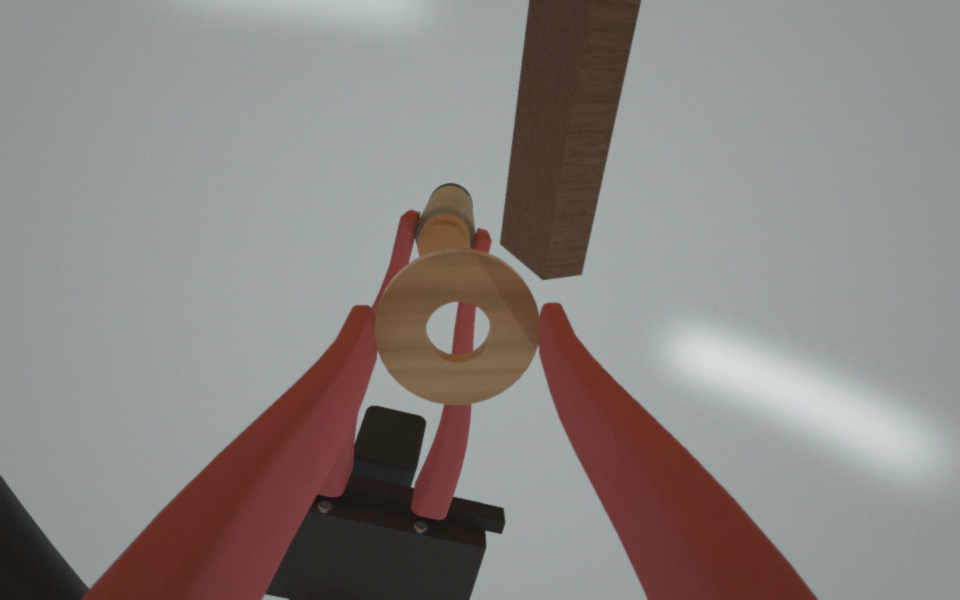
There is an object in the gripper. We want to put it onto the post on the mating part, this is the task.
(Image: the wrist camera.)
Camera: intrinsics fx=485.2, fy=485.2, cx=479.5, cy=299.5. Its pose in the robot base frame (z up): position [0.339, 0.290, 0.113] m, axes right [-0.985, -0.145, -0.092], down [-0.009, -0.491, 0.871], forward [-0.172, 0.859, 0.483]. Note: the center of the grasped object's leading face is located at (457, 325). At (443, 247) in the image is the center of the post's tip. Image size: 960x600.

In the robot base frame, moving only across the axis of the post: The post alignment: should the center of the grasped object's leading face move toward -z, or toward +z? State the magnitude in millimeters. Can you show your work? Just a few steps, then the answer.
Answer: Move to the right ≈ -5.8 mm, along [-0.99, -0.13, 0.02]
Move further from the camera ≈ -13.7 mm, along [0.04, -0.17, 0.98]
z: -5.8 × 0.02 + -13.7 × 0.98 = -13.5 mm
Final answer: -z, 13.5 mm
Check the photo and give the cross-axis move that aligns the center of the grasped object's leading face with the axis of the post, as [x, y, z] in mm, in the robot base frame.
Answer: [5.2, 3.1, -13.6]
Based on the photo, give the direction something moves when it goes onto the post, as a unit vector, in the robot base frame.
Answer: [-0.13, 0.98, 0.17]
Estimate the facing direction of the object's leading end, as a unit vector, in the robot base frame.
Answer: [-0.09, 0.98, 0.18]
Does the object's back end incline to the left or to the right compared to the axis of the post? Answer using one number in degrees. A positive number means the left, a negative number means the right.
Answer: -2
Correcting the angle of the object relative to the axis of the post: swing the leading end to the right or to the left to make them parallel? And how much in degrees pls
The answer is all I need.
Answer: Right, 2 degrees
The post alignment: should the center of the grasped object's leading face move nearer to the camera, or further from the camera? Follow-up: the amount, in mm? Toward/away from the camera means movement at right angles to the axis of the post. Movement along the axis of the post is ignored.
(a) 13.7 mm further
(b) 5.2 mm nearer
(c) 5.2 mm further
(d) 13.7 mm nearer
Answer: d
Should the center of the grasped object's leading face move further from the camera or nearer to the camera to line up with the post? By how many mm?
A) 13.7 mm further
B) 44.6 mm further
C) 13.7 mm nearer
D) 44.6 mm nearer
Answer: C
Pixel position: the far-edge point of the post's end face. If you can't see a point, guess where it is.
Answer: (441, 269)
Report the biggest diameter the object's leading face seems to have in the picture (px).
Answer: 160 px
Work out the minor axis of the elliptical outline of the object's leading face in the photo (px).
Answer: 147 px
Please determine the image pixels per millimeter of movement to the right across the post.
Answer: 3.4
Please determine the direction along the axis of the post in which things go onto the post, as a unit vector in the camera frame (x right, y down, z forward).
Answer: [-0.03, -0.33, 0.94]
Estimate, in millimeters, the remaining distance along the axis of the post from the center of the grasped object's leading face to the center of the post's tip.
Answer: Can't tell exactly from nearly end-on: about 24 to 39 mm. A side view would help.
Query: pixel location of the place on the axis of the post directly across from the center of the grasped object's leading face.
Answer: (439, 271)
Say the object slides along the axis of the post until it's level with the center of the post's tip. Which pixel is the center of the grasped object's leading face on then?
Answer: (458, 293)
